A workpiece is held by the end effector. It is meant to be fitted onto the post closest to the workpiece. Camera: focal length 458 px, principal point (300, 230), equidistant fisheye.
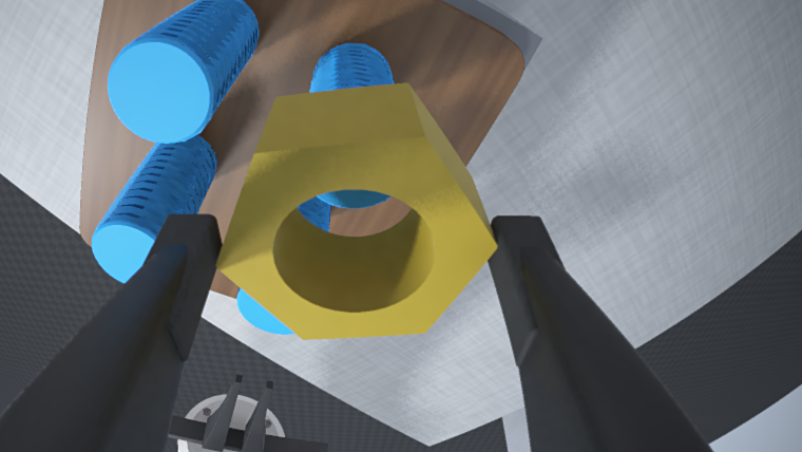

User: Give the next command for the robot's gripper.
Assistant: It's lined up and straight, so push it straight on.
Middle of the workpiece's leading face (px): (354, 185)
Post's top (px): (353, 164)
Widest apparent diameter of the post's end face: 107 px
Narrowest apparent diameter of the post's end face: 93 px
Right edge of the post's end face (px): (407, 164)
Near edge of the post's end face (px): (353, 114)
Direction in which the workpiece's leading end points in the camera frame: [0.10, -0.62, 0.78]
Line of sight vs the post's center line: 30 degrees
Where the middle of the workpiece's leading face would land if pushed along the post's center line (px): (354, 163)
